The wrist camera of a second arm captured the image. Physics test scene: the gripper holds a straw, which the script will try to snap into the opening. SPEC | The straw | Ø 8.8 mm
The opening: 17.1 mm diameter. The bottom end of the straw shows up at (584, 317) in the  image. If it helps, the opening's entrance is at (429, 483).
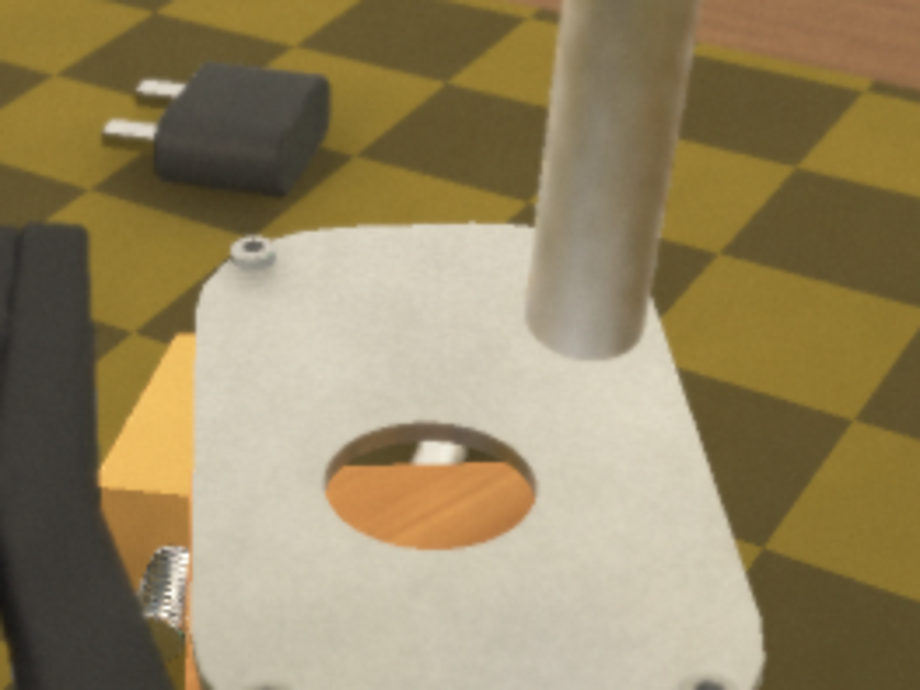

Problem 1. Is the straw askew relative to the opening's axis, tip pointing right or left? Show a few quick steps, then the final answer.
Tip at (584, 317)
20 mm back along its center line: (614, 114)
If it were straight, that would be at (594, 76)
The difference has a component of 18.8 px right
At about 14.68 px/mm, that's 18.8 / 14.68 = 1.3 mm
Its tail end leans asin(1.3 / 20) = 4° that way, so its tip points left
So: Left
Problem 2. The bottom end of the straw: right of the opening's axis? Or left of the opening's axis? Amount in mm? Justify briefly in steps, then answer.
Tip at (584, 317), opening at (429, 483)
Gap along the axis ≈ 18.6 mm
Pushed straight in, it lands at (575, 519)
Its miss has a component of 147.2 px right
Scale that way ≈ 12.76 px/mm
Offset = 147.2 / 12.76 = 11.5 mm
So: 11.5 mm right
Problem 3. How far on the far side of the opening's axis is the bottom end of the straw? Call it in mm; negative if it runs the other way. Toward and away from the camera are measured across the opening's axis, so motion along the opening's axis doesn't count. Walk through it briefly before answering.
Tip at (584, 317), opening at (429, 483)
Gap along the axis ≈ 18.6 mm
Pushed straight in, it lands at (575, 519)
Its miss has a component of 28.2 px closer to the camera
Scale that way ≈ 7.63 px/mm
Offset = 28.2 / 7.63 = 3.7 mm
So: -3.7
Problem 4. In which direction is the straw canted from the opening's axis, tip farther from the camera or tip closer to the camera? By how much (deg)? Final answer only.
14° farther
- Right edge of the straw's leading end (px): (644, 322)
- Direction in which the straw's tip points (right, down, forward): [0.03, 0.76, 0.65]
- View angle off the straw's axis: 45°
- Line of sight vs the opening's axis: 54°
